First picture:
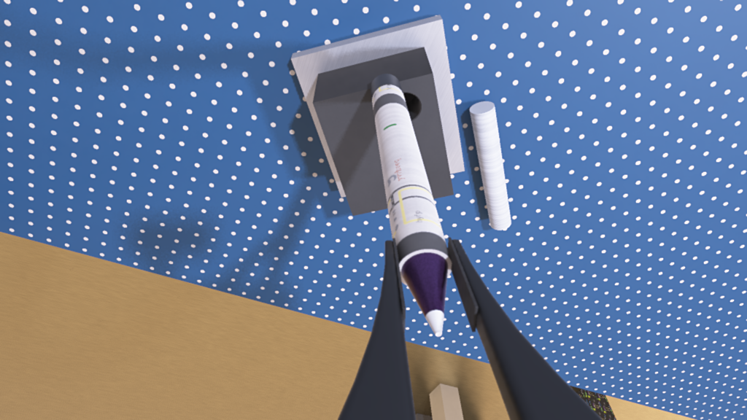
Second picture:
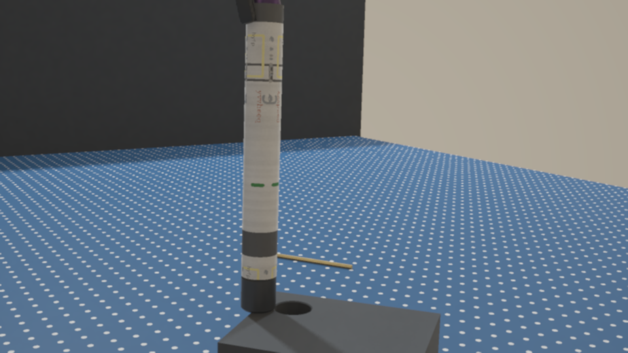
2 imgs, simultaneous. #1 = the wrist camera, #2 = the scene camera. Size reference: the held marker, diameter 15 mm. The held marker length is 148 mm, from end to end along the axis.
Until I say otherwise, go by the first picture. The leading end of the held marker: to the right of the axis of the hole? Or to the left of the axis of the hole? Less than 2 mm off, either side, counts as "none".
left
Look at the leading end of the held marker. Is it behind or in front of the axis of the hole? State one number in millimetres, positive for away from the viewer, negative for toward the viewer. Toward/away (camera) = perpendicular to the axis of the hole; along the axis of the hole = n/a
-12.6
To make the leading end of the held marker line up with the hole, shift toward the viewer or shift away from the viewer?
away
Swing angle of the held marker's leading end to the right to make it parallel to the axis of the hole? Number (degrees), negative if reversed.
2
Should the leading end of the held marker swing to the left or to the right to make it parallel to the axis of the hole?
right
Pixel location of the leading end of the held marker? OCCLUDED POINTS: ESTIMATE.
(385,87)
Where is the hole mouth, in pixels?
(405,108)
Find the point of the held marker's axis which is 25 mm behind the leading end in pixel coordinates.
(390,109)
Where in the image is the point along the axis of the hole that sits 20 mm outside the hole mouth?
(408,126)
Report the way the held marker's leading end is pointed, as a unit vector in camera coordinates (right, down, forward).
[-0.06, -0.60, 0.79]
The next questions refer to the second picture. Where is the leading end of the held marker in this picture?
(258,308)
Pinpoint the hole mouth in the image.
(292,307)
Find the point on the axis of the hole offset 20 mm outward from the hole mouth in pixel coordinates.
(293,263)
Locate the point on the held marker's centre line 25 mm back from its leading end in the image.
(259,251)
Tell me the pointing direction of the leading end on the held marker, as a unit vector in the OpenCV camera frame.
[-0.03, 0.99, 0.14]
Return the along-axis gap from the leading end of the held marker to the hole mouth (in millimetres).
0.4
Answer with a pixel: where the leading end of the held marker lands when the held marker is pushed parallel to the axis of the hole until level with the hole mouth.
(258,309)
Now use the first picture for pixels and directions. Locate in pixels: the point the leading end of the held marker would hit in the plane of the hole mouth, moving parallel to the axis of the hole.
(385,87)
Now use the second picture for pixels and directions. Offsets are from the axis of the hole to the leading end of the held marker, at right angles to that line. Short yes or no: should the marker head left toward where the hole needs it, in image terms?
No
